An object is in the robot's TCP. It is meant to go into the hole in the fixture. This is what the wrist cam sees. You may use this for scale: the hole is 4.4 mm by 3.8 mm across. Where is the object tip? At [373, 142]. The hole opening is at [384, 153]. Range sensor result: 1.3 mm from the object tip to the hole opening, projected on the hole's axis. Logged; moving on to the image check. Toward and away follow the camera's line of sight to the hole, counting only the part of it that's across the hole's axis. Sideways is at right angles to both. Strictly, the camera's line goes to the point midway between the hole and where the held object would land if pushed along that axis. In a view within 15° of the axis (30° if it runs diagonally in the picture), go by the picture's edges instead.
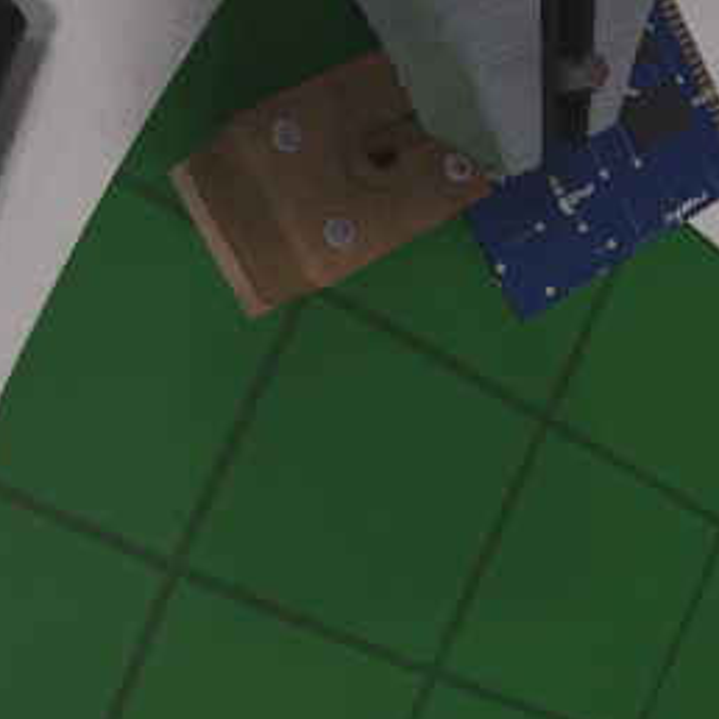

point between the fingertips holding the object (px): [520, 129]
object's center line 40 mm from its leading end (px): [582, 73]
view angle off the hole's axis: 30 degrees
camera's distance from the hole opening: 12.1 cm
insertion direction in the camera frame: [-0.56, -0.07, 0.83]
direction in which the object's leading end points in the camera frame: [-0.58, -0.16, 0.80]
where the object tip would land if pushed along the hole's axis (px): [369, 144]
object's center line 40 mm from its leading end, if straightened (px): [570, 34]
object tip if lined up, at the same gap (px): [388, 150]
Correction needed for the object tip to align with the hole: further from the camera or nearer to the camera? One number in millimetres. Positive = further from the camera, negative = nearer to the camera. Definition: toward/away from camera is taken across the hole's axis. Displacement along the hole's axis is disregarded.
1
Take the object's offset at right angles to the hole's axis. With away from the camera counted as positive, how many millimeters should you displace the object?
1 mm
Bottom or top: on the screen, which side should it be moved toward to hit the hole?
bottom
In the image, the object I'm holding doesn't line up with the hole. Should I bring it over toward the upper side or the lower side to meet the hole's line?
lower
